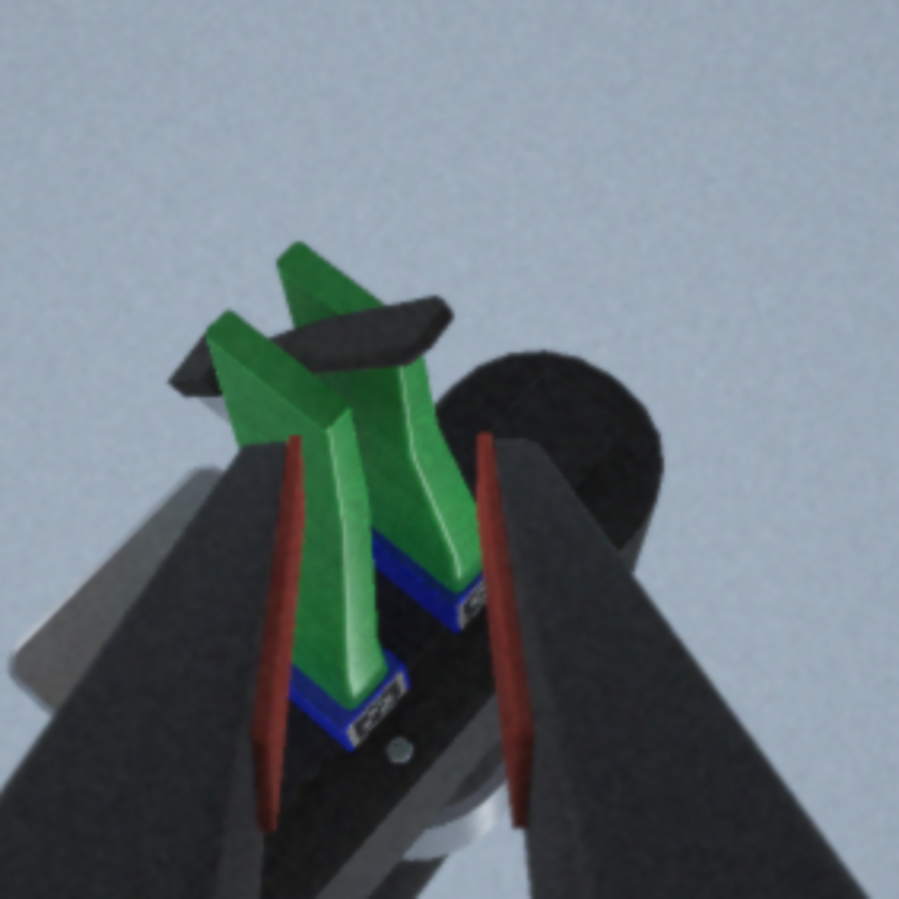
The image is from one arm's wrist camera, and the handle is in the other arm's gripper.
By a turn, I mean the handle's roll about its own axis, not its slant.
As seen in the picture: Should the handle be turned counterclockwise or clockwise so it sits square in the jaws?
clockwise
